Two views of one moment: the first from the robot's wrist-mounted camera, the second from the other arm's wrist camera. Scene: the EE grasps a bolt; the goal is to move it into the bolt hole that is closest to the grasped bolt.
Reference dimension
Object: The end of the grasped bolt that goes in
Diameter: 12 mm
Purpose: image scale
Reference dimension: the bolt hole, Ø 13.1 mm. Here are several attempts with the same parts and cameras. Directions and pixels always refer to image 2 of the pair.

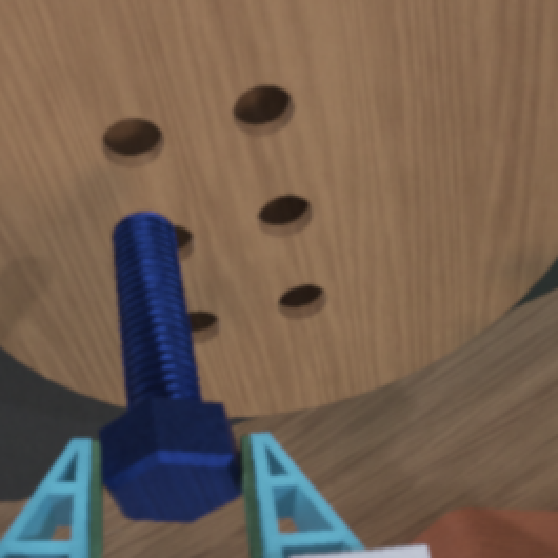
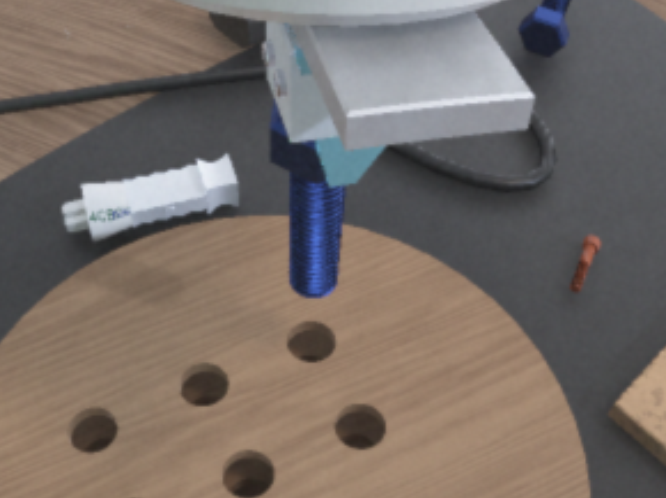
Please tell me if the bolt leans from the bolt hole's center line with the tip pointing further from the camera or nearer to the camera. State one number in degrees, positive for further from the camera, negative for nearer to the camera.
0

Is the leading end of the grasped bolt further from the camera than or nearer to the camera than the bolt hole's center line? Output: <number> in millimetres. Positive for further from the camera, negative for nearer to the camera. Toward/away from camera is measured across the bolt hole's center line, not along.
-0.2
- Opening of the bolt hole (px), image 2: (311, 341)

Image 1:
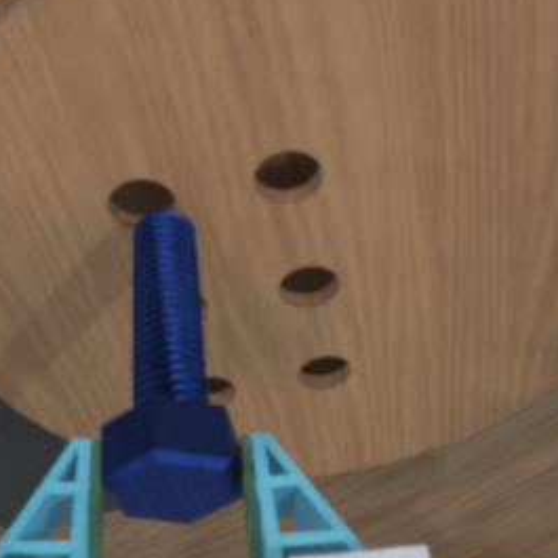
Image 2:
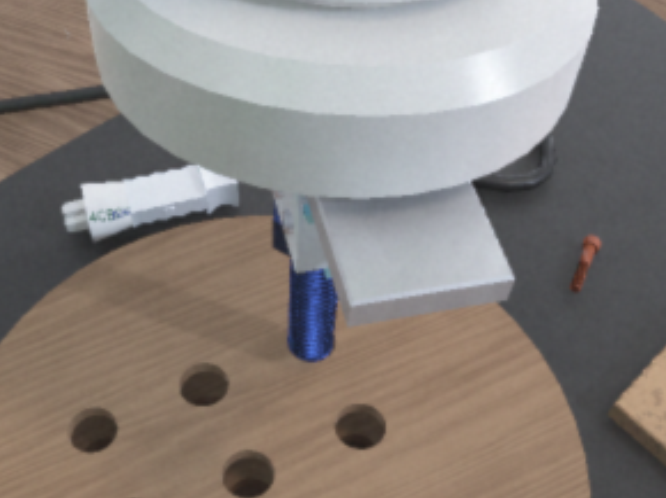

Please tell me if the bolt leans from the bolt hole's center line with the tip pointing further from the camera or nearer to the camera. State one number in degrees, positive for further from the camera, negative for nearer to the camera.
+1

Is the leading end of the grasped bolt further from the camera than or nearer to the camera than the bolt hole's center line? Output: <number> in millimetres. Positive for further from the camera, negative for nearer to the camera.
-4.4
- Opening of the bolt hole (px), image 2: (311, 341)
